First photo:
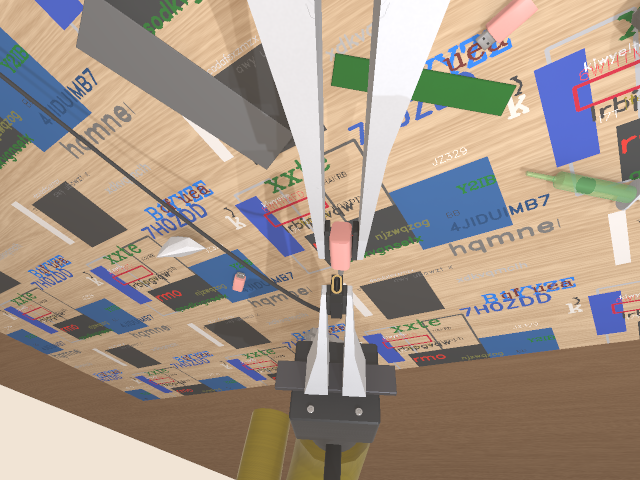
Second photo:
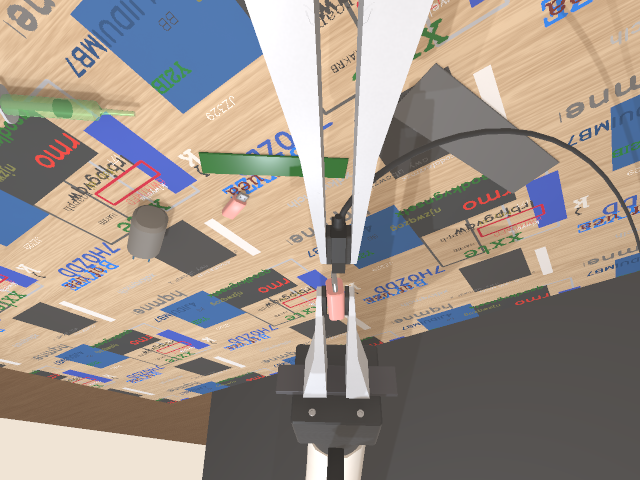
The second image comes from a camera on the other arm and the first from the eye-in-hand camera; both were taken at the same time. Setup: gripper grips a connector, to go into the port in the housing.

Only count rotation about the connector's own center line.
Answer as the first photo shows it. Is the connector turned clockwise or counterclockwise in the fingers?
clockwise
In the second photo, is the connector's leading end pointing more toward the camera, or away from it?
toward
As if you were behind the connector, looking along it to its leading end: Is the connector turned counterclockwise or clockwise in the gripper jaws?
clockwise
